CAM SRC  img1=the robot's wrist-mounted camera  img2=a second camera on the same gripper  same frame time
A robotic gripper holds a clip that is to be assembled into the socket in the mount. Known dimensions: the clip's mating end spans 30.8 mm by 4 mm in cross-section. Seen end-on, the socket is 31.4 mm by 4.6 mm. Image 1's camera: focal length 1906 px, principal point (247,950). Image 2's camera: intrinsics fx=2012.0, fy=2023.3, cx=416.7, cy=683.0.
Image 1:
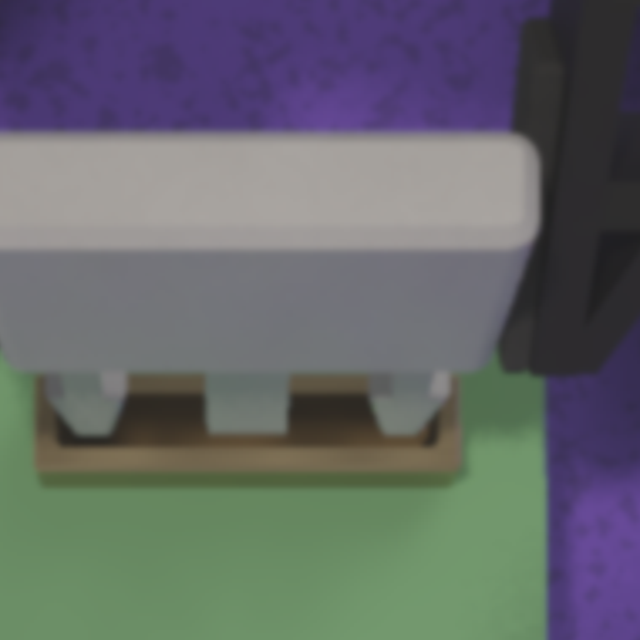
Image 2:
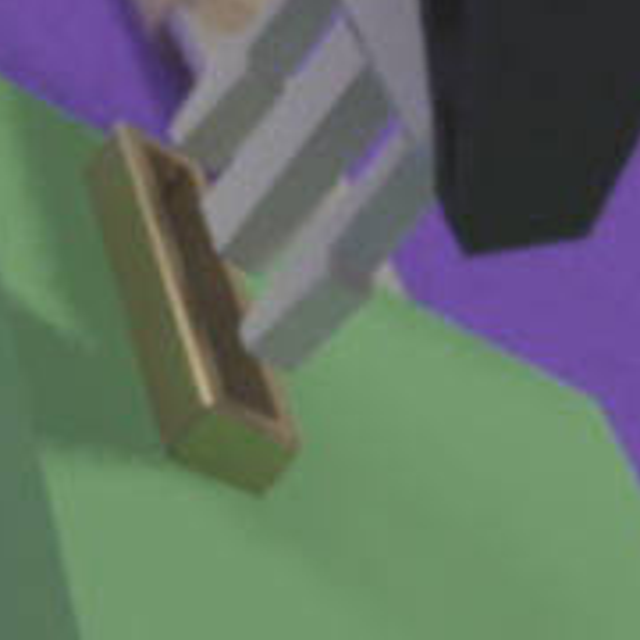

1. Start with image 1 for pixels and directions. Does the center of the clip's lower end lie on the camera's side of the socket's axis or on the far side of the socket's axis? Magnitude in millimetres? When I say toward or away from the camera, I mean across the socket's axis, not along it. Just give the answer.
0.0 mm
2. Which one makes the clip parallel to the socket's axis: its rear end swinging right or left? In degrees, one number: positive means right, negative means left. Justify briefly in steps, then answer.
Bottom at (247,410)
30 mm back along its center line: (247,255)
If it were straight, that would be at (247,255)
The difference has a component of 0.0 px right
At about 15.47 px/mm, that's 0.0 / 15.47 = 0.0 mm
Its rear end leans asin(0.0 / 30) = 0° that way
Answer: 0
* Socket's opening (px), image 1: (247,420)
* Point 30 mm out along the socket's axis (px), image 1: (247,272)
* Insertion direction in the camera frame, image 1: [0.00, 0.05, 1.00]
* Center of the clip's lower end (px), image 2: (228,245)
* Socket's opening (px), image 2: (206,272)
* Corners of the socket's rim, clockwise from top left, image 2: (141,139), (190,166), (281,423), (226,397)
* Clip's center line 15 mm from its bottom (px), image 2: (357,77)
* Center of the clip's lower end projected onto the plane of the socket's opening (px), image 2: (206,272)
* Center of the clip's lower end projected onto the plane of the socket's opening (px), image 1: (247,420)
